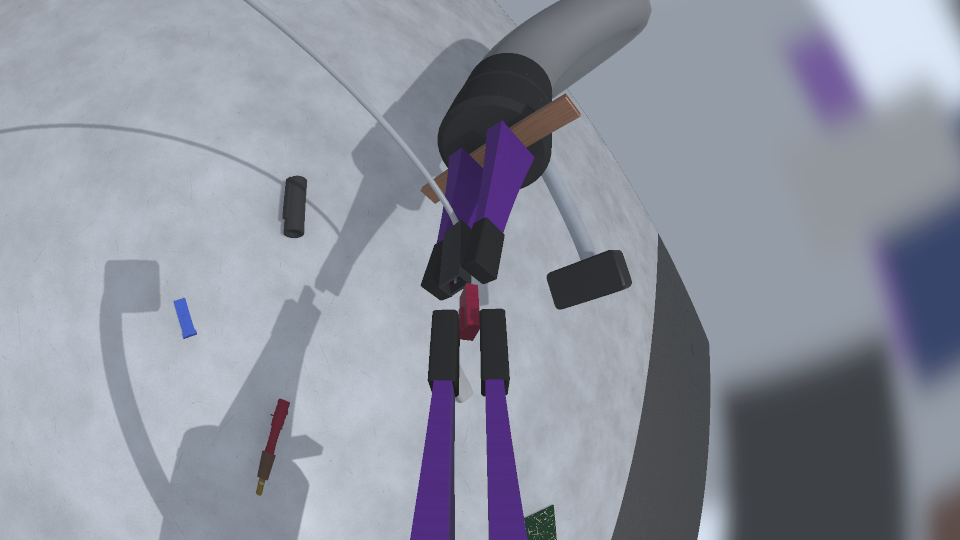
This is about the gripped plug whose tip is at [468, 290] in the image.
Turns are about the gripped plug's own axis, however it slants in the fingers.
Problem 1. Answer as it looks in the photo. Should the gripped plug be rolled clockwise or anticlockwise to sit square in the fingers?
Anticlockwise

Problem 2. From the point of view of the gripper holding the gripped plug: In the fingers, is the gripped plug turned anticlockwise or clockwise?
Clockwise

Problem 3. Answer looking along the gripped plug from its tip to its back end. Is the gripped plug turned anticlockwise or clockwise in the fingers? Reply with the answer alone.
Anticlockwise

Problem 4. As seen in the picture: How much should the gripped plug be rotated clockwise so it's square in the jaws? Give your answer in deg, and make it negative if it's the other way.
-18
